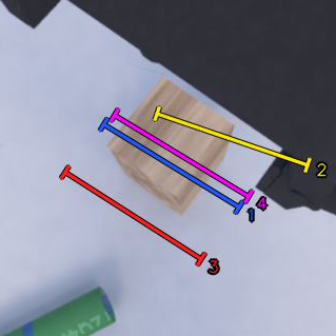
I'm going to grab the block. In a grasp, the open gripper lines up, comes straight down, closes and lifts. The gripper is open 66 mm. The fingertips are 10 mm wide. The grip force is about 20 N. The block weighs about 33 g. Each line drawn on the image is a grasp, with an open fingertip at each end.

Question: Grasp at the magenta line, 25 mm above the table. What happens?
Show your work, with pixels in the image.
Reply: Open fingertips: (114, 115) and (248, 196)
Way in: clear.
The fingers overlap it by 25 mm from their tips.
Width at the pads: 32 mm
Once gripped, the pads press on it head-on.
Weight: about 33 g
Center of mass: (173, 153), 1 mm horizontally from the middle of where it's gripped
The pads can hold that.
Answer: It's held firmly, and lifts cleanly.
